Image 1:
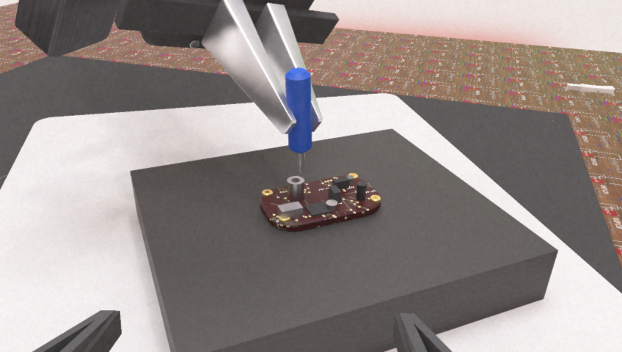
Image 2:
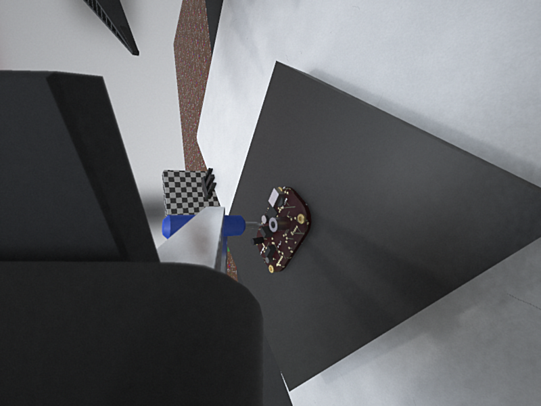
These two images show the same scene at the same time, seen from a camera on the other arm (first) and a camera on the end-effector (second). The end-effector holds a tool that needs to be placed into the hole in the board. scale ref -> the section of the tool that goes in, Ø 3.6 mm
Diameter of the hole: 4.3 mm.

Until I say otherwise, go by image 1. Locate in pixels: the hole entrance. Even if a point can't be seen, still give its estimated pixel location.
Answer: [295, 180]
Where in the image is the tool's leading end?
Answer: [301, 173]
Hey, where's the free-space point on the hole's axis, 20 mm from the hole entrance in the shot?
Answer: [295, 141]
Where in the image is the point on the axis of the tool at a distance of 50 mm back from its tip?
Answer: [297, 71]
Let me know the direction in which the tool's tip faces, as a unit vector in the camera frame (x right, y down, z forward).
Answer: [0.02, 0.84, 0.55]
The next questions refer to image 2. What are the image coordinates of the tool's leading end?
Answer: [263, 224]
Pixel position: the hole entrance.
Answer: [273, 224]
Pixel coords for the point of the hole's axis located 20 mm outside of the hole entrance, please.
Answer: [240, 229]
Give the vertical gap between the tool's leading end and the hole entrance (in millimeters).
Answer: 4.6 mm
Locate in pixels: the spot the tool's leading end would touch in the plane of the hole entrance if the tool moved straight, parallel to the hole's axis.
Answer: [269, 223]
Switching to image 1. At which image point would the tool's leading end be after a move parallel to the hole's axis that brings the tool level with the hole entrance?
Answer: [301, 182]
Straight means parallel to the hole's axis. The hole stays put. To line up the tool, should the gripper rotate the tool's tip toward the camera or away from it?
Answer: Rotate the tip 5° toward the camera.
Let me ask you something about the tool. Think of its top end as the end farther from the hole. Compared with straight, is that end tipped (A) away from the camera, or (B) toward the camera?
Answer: B
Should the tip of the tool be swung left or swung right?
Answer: It should be swung left.
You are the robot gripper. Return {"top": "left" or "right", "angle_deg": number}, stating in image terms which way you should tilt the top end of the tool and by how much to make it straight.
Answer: {"top": "right", "angle_deg": 2}
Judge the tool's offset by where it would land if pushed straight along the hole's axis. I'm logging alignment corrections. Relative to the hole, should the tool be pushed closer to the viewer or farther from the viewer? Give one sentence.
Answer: It should be pushed farther from the viewer.
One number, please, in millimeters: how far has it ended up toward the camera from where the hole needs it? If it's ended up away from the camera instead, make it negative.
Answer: +1.7 mm
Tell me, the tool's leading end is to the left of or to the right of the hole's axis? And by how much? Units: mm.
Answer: Right, 2.6 mm
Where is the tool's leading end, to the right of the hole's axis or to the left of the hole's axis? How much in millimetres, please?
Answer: Right, 2.6 mm
